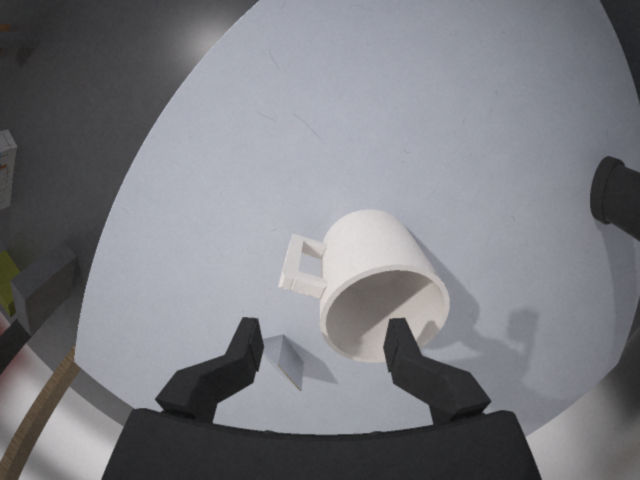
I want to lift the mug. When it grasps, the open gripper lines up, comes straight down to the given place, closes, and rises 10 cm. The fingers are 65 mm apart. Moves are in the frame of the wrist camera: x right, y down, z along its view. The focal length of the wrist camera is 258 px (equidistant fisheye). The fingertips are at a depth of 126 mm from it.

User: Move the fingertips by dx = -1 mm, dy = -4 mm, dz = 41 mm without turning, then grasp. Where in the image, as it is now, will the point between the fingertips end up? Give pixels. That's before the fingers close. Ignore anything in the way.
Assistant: [320, 307]

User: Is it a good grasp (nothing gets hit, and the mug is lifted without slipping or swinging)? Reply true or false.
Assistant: true
